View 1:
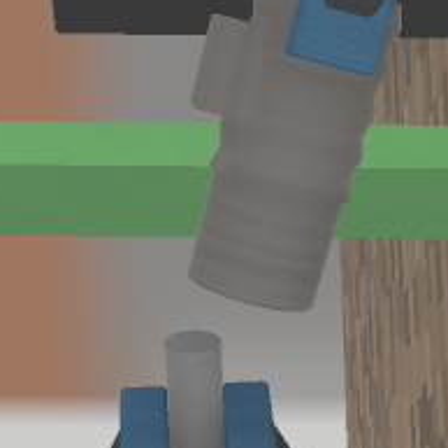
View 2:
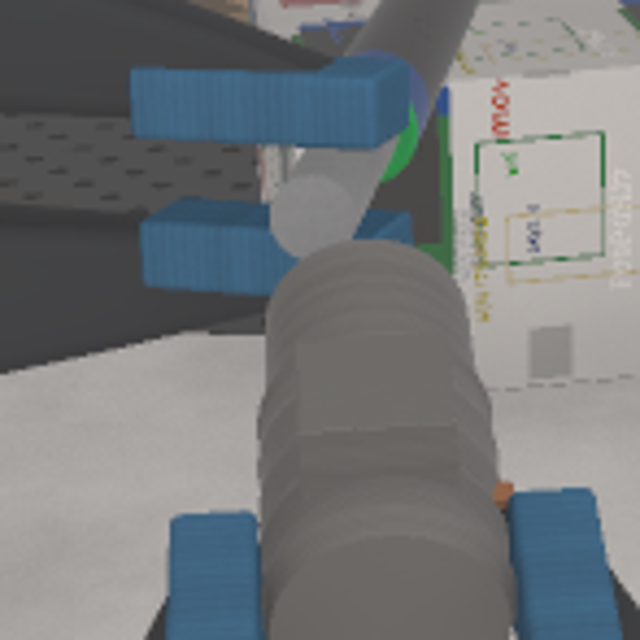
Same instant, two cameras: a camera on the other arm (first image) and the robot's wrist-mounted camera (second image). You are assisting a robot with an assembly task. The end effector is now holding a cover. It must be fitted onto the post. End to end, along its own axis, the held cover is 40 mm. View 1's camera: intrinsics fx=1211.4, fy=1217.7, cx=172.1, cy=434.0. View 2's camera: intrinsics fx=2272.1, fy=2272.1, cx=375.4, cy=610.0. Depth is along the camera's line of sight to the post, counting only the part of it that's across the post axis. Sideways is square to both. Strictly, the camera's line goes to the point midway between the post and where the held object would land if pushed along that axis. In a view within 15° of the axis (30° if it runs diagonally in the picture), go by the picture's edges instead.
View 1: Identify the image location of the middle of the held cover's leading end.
[249, 291]

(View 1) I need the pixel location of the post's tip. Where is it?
[192, 341]

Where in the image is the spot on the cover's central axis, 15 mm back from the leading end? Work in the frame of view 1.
[279, 182]

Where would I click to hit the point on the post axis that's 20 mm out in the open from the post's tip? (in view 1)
[186, 196]

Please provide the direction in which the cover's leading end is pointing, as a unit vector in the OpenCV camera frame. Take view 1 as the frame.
[-0.24, 0.92, 0.32]

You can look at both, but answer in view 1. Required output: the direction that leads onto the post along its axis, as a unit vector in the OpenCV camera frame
[0.05, 0.88, 0.47]

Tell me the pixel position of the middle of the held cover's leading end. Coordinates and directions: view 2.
[366, 324]

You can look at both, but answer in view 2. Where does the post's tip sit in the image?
[313, 218]

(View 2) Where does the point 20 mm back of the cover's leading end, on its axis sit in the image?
[378, 465]

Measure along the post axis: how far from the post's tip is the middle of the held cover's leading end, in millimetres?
5 mm

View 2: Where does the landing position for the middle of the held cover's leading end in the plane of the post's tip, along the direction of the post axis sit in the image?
[373, 308]

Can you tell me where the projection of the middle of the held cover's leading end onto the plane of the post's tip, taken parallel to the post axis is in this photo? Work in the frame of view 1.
[250, 324]

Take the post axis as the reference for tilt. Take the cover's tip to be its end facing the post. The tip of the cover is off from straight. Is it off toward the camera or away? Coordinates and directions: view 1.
toward

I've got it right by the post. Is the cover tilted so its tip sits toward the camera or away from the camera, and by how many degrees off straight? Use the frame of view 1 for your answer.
Tip toward the camera, 10°

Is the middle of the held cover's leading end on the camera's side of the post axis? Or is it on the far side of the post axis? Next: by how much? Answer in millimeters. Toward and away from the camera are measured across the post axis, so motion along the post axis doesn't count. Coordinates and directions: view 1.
5 mm to the far side

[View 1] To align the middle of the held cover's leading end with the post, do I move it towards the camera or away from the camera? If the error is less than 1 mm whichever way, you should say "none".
towards

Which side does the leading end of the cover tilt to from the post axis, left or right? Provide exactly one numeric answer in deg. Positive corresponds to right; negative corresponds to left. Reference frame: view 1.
-17

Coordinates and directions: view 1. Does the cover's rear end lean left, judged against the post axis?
no

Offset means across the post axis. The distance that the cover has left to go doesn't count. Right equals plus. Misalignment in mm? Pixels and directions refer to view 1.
8 mm

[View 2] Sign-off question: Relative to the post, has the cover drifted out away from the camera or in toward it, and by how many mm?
Out away from the camera, 5 mm

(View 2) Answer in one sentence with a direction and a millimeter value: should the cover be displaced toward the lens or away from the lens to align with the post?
It should be displaced 5 mm toward the lens.
